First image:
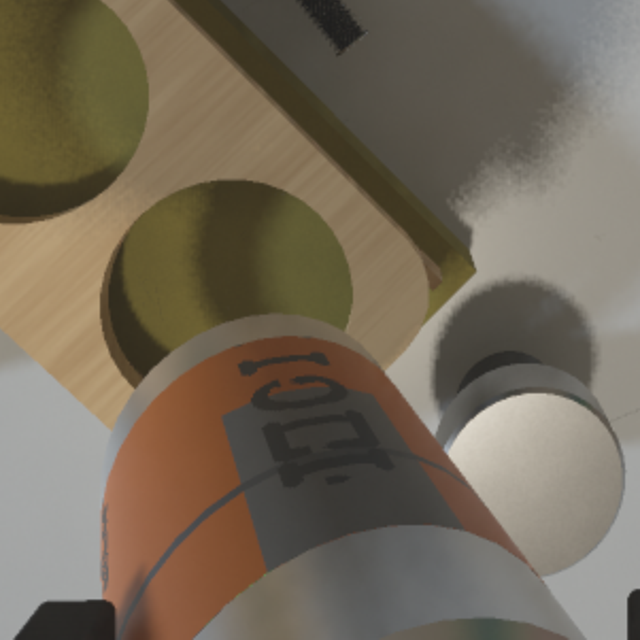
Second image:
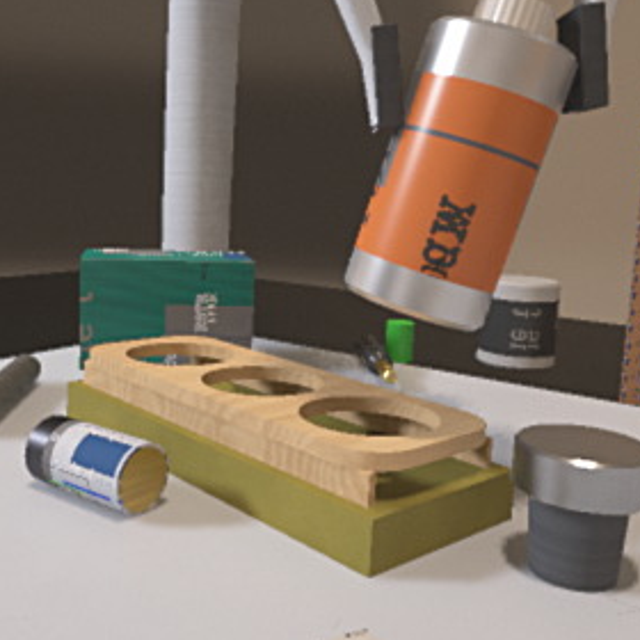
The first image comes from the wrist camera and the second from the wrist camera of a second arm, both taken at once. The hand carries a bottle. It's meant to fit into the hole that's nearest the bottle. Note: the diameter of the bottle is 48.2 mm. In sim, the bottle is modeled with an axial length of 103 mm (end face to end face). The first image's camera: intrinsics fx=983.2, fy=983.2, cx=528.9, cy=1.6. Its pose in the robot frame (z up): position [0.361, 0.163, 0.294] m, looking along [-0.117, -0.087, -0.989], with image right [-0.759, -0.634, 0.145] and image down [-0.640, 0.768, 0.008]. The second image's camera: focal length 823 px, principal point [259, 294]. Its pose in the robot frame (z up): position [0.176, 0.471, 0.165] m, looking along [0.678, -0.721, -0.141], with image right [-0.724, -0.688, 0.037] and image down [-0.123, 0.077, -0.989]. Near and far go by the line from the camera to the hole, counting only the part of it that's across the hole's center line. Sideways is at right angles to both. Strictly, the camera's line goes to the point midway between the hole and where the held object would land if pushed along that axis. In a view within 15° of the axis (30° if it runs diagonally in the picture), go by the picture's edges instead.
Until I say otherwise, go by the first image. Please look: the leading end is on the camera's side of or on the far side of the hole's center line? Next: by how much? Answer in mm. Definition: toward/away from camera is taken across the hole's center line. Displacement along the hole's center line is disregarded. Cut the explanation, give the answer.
far side, 8.4 mm
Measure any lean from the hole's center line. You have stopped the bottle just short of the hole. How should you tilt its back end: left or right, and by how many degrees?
Left, 15°
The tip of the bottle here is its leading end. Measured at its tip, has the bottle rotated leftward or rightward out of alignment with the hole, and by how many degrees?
Leftward, 15°
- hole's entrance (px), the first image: [228, 301]
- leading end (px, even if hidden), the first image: [256, 453]
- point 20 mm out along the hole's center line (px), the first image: [211, 334]
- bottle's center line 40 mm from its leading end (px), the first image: [302, 586]
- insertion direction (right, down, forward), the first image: [-0.15, -0.01, 0.99]
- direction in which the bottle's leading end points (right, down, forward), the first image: [-0.40, -0.01, 0.91]
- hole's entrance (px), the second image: [368, 414]
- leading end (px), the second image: [410, 306]
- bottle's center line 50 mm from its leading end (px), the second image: [460, 164]
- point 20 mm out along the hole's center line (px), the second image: [371, 360]
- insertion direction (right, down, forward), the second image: [-0.04, 0.99, 0.14]
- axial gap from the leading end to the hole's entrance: 42.1 mm
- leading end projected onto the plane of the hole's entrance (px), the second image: [402, 427]
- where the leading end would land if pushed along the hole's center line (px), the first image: [282, 361]
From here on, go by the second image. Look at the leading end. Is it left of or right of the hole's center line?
right
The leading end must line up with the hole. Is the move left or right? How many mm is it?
left, 12.2 mm
